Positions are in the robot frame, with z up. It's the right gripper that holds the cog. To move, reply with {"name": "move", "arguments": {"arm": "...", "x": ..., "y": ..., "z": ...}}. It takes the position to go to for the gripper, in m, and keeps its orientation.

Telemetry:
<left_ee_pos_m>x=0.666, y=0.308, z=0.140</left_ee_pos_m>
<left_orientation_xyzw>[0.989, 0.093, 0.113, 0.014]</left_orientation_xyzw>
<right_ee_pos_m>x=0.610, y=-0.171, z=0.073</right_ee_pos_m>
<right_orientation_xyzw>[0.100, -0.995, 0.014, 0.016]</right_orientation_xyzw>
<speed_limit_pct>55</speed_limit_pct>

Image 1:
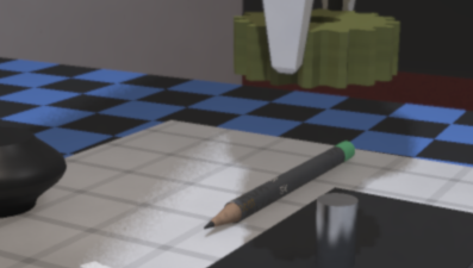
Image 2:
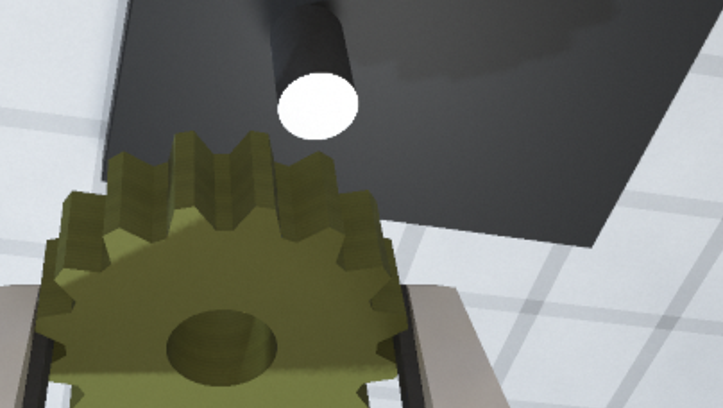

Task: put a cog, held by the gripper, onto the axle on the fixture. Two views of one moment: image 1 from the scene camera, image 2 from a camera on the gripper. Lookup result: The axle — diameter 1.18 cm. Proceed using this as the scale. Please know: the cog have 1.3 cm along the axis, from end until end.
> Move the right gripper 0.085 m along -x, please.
{"name": "move", "arguments": {"arm": "right", "x": 0.525, "y": -0.171, "z": 0.073}}

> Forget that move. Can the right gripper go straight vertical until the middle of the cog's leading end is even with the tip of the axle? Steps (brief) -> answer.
Now at x=0.610, y=-0.171, z=0.073
Move by x=0.000, y=0.000, z=-0.040
x: 0.610 + 0.000 = 0.610
y: -0.171 + 0.000 = -0.171
z: 0.073 - 0.040 = 0.033
=> {"name": "move", "arguments": {"arm": "right", "x": 0.610, "y": -0.171, "z": 0.033}}
